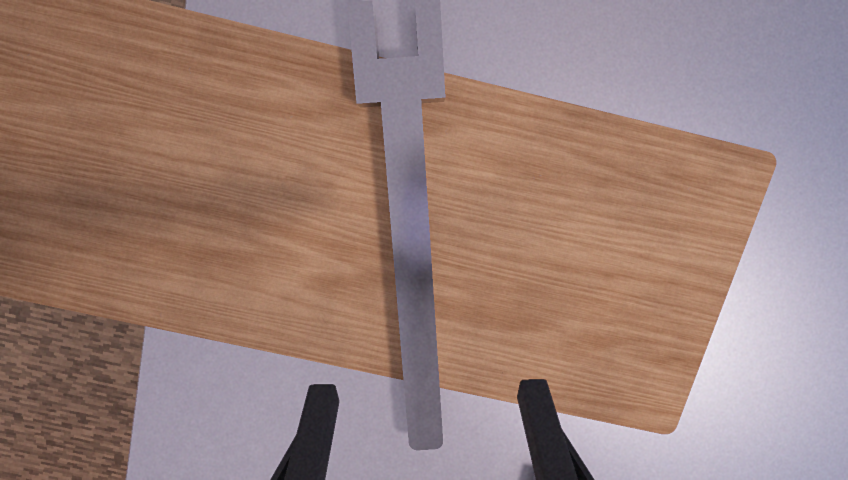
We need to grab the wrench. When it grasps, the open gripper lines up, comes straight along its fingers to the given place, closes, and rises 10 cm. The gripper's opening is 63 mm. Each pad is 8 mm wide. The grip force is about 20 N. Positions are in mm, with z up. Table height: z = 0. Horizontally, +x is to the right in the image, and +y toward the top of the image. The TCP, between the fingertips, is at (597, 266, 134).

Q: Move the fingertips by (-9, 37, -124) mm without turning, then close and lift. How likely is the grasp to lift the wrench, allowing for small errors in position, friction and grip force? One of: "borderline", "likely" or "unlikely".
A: borderline

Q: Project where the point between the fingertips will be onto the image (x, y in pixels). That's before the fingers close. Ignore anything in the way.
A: (412, 232)

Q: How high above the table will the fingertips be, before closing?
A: 10 mm

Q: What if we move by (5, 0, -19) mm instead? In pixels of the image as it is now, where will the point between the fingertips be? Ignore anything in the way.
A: (440, 363)
